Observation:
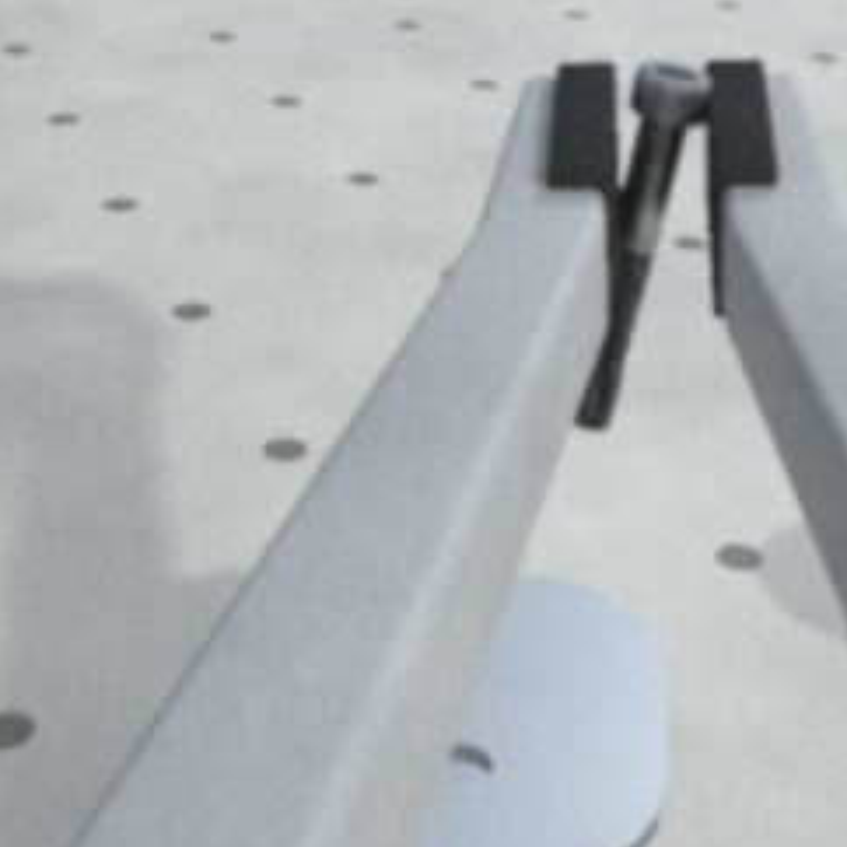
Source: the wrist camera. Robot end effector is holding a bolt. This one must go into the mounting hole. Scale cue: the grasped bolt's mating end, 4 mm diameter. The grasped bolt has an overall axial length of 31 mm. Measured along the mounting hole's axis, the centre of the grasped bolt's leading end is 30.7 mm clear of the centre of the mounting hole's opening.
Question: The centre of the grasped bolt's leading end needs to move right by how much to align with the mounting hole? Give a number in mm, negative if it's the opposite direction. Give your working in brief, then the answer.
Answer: Leading end at (588, 420), mounting hole at (460, 764)
Gap along the axis ≈ 30.7 mm
Pushed straight in, it lands at (560, 728)
Its miss has a component of 96.3 px right
Scale that way ≈ 11.55 px/mm
Offset = 96.3 / 11.55 = 8.3 mm
Final answer: -8.3

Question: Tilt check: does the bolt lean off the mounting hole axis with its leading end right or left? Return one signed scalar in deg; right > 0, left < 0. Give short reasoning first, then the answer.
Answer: Leading end at (588, 420)
30 mm back along its center line: (673, 84)
If it were straight, that would be at (620, 77)
The difference has a component of 54.0 px right
At about 12.86 px/mm, that's 54.0 / 12.86 = 4.2 mm
Its tail end leans asin(4.2 / 30) = 8° that way, so its leading end points left
Final answer: -8

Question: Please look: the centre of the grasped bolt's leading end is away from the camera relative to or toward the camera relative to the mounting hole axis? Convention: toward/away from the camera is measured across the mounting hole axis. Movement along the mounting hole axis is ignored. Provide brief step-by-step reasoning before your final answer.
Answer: Leading end at (588, 420), mounting hole at (460, 764)
Gap along the axis ≈ 30.7 mm
Pushed straight in, it lands at (560, 728)
Its miss has a component of 41.7 px away from the camera
Scale that way ≈ 7.58 px/mm
Offset = 41.7 / 7.58 = 5.5 mm
Final answer: Away
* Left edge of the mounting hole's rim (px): (429, 762)
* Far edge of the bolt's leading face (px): (589, 409)
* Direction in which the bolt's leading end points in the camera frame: [-0.23, 0.92, 0.31]
